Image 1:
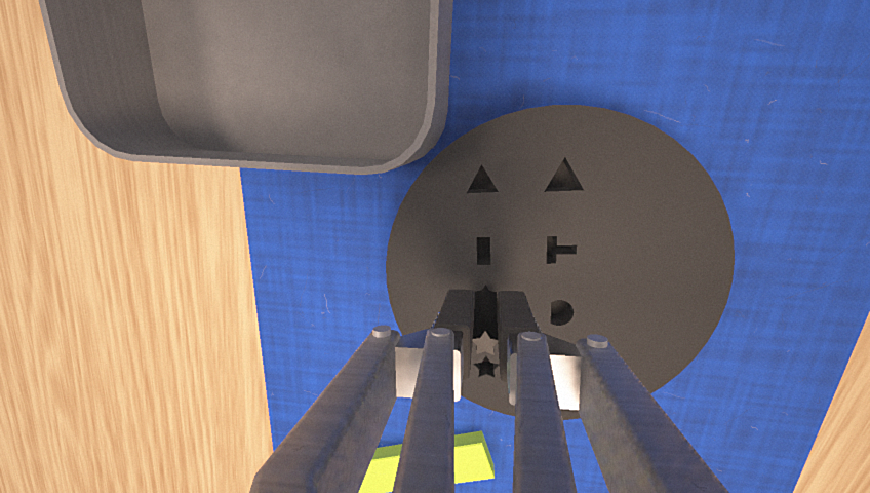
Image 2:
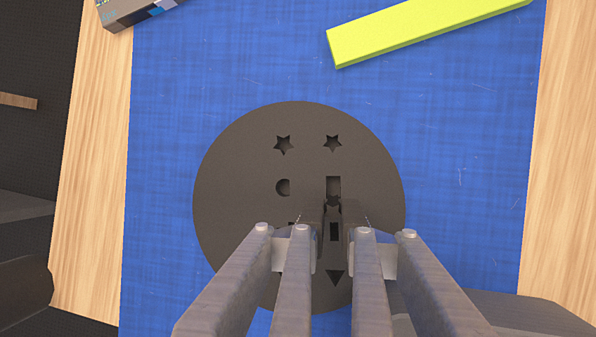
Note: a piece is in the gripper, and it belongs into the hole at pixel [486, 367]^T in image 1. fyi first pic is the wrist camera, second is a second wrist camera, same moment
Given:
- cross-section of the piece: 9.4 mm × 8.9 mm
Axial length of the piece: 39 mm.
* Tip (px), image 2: (333, 200)
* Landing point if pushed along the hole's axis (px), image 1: (485, 294)

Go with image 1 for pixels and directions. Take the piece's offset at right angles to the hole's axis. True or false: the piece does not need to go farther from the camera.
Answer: False

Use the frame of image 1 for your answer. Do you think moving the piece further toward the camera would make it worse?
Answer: Yes
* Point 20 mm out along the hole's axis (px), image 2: (332, 139)

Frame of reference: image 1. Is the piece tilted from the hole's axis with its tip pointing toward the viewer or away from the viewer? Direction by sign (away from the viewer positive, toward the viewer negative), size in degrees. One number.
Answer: 0
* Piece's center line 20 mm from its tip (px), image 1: (485, 316)
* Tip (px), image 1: (485, 294)
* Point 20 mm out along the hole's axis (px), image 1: (486, 397)
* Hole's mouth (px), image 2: (332, 142)
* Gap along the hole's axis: 0.1 mm
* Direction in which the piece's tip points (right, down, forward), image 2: [0.14, -0.02, 0.99]
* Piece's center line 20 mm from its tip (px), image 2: (332, 206)
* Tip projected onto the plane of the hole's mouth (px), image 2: (333, 200)
